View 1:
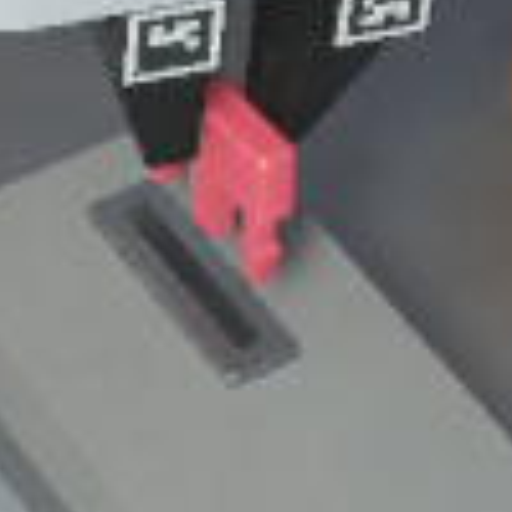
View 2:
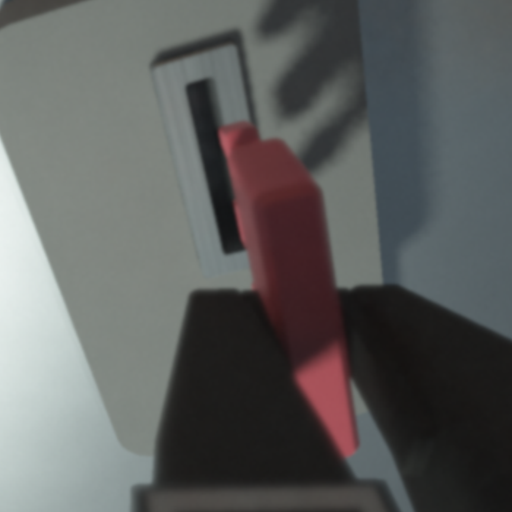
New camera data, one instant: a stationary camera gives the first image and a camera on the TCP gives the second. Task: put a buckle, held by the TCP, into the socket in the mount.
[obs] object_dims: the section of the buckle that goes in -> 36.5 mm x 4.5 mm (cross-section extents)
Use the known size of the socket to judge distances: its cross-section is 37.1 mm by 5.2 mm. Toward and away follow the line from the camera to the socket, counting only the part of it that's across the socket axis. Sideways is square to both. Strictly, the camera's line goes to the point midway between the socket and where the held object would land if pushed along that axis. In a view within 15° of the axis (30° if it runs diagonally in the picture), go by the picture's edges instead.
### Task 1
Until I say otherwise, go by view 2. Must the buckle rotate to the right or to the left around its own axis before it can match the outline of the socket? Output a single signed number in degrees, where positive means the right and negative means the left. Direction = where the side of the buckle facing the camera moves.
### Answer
-1
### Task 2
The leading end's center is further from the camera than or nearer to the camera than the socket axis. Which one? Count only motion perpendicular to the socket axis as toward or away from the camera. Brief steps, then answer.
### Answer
View 2: leading end at (251, 214), socket at (218, 172)
View 1: leading end at (211, 223), socket at (192, 274)
Let g be the gap along the axis, d the offset away from view 2's camera, and s the offset to the right in view 2
s ≈ 1.7 mm
In view 2 it looks 8.4 mm out along the axis: 0.52 g + 0.86 d - 0.01 s = 8.4
In view 1 it looks 9.2 mm out along the axis: 0.66 g - 0.48 d + 0.58 s = 9.2
Solving: g = 13.6 mm, d = 1.6 mm
So: Further
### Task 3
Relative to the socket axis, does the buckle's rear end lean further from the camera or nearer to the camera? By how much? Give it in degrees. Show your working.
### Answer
If it were straight, the buckle would be seen about 36° from end-on
It's seen about 30° from end-on
Its rear end leans 36 - 30 = 6° nearer to the camera, so its leading end points further from the camera
So: 6° nearer
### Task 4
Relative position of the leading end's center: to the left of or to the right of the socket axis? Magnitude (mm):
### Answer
1.7 mm right
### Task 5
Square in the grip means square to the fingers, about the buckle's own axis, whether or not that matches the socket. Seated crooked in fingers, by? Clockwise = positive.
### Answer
-15°
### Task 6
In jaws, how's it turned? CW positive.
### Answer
-15°
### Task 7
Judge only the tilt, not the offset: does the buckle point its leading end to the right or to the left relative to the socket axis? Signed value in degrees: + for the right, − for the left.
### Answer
1
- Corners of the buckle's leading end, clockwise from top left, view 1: (148, 172), (170, 162), (276, 275), (253, 285)
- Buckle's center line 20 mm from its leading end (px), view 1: (211, 138)
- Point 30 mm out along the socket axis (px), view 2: (266, 273)
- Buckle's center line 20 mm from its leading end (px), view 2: (284, 283)
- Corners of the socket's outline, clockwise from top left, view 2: (183, 84), (213, 75), (249, 249), (223, 256)
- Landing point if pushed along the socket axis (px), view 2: (231, 175)
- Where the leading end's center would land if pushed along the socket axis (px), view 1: (205, 274)
